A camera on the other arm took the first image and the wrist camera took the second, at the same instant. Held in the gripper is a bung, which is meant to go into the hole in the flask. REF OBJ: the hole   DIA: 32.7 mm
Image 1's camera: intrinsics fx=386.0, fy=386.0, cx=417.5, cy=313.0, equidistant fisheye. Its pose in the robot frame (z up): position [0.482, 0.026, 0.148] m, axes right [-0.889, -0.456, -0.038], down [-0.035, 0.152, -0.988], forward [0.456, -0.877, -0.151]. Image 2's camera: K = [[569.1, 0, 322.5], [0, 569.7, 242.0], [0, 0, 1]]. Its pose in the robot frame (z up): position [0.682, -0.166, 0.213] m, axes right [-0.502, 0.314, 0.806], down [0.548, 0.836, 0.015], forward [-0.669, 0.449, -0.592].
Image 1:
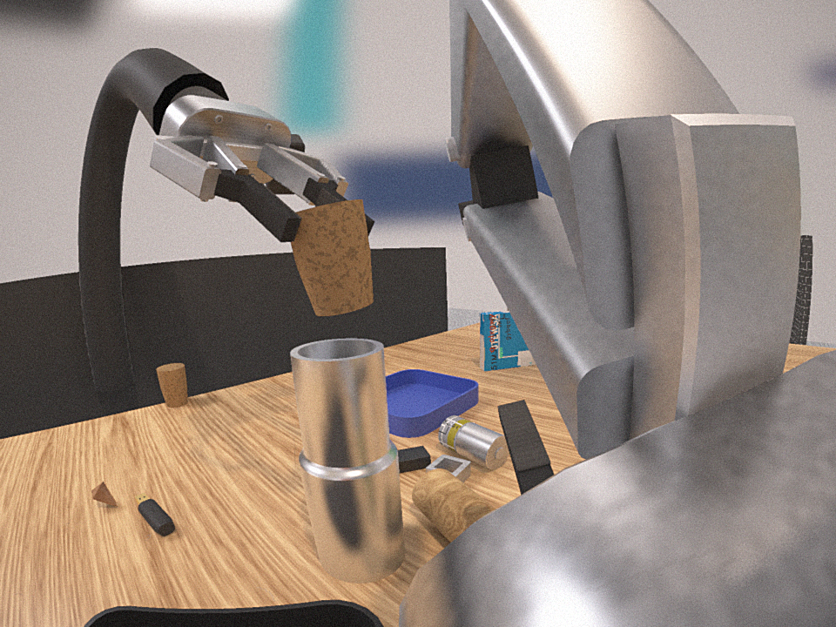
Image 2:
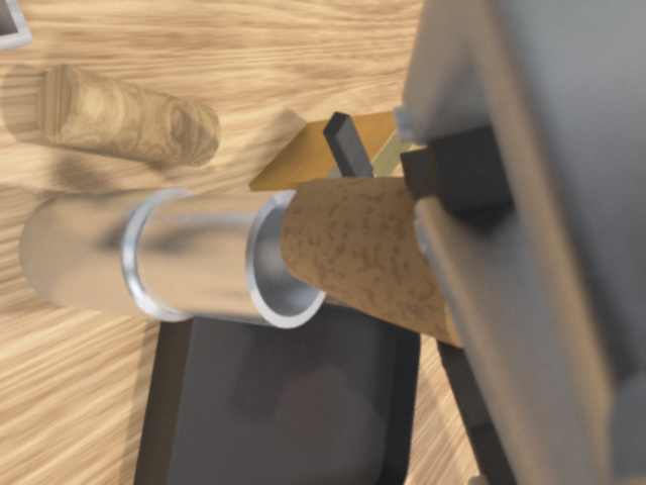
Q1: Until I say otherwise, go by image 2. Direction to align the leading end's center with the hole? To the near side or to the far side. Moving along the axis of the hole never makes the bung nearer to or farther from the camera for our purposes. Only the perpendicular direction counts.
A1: Far side

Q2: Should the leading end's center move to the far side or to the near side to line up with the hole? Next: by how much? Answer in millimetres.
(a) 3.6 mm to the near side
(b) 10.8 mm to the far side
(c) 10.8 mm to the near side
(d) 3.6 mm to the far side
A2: b

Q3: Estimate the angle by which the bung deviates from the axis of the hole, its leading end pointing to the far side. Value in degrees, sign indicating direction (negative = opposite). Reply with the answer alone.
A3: -1

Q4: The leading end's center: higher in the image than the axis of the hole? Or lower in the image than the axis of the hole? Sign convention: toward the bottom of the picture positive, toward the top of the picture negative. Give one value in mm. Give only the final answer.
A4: -7.9

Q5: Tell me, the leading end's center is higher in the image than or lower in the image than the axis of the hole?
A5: Higher

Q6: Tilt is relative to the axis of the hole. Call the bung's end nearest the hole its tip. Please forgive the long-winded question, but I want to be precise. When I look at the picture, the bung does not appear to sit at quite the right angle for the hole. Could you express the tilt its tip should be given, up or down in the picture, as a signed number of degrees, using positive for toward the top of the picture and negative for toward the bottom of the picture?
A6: -10°

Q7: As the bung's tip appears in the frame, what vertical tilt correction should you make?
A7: Tip tilted down
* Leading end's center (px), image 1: (344,306)
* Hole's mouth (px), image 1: (336,348)
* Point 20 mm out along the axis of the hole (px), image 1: (333,300)
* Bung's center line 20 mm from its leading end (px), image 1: (334,262)
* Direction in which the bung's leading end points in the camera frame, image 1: [0.18, 0.95, 0.25]
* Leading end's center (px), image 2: (314,229)
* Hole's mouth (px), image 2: (293,259)
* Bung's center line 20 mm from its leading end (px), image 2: (382,245)
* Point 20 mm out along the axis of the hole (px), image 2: (352,261)
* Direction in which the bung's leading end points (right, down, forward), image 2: [-0.80, -0.19, 0.57]
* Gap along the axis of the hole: 15.4 mm
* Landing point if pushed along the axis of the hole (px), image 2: (268,229)
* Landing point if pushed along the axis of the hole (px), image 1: (346,341)
